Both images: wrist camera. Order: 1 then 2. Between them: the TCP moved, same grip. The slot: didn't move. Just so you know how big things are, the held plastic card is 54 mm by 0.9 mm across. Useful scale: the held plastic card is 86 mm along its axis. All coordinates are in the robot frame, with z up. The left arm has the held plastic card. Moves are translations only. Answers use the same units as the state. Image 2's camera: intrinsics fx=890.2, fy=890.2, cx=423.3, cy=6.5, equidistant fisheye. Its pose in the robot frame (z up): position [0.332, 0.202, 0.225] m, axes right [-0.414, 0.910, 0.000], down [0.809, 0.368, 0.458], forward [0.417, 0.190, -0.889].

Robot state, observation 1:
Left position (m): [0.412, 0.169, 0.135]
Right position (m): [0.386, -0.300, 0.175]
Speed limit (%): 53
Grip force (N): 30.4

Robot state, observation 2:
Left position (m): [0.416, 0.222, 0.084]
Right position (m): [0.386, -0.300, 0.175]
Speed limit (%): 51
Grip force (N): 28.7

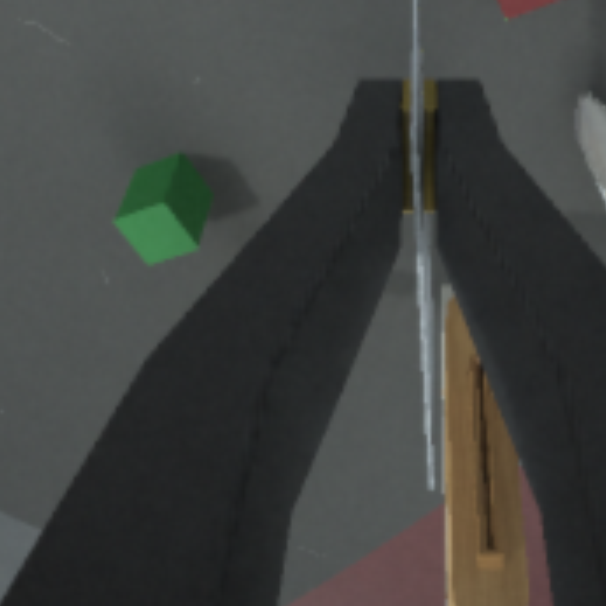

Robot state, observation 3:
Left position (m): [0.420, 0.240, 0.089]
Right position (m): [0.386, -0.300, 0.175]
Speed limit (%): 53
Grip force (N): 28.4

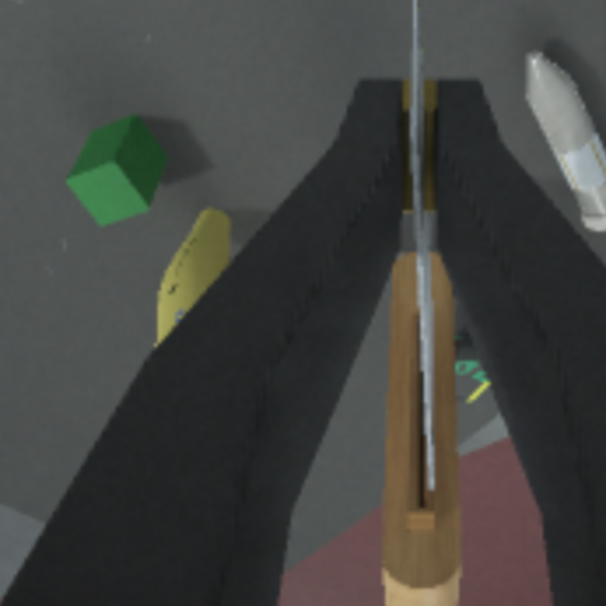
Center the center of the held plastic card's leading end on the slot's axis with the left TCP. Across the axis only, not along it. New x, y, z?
[0.421, 0.238, 0.089]
